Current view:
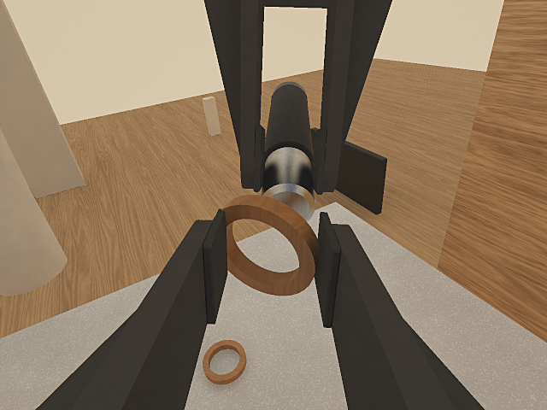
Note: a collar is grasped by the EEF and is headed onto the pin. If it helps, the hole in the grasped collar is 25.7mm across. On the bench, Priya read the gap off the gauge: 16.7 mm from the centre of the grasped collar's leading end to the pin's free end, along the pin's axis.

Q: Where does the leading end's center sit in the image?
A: x=267, y=241
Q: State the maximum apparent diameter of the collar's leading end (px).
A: 111 px
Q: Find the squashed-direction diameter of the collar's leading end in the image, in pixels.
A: 75 px
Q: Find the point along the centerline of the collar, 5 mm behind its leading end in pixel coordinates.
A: x=260, y=251
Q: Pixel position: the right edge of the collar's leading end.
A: x=320, y=259
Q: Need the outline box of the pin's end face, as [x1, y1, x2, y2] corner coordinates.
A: [264, 191, 309, 227]
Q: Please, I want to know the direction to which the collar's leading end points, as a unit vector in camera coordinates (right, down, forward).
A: [0.41, -0.53, 0.74]
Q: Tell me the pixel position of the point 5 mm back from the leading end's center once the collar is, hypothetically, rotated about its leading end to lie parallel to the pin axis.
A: x=266, y=253
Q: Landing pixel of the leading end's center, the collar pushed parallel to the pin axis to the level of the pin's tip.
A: x=270, y=210
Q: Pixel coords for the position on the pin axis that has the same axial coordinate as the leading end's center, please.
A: x=286, y=242
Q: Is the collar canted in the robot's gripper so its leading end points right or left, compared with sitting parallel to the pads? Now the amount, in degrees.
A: Right, 23°
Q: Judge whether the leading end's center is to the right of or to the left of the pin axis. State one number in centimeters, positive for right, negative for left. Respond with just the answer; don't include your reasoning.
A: -0.6
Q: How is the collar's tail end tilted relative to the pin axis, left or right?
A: Left
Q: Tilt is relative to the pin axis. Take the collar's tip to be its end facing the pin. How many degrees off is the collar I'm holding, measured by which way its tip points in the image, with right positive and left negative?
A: 22°
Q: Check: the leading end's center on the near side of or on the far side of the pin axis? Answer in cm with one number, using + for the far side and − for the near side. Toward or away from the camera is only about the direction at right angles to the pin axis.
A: 0.0
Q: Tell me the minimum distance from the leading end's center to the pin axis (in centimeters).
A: 0.6 cm
